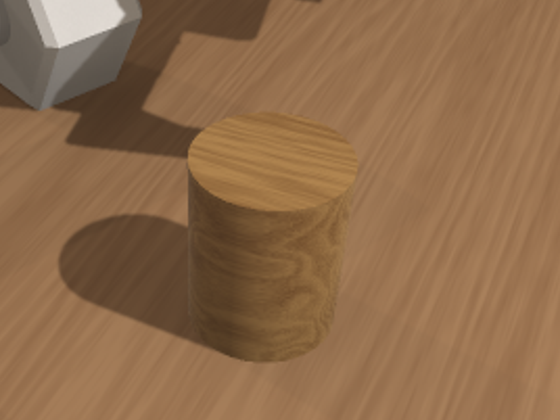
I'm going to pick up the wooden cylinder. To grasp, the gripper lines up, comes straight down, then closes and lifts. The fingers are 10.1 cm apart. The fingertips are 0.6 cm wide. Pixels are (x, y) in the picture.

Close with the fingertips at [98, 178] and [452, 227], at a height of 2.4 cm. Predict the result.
It slips out as the fingers close.
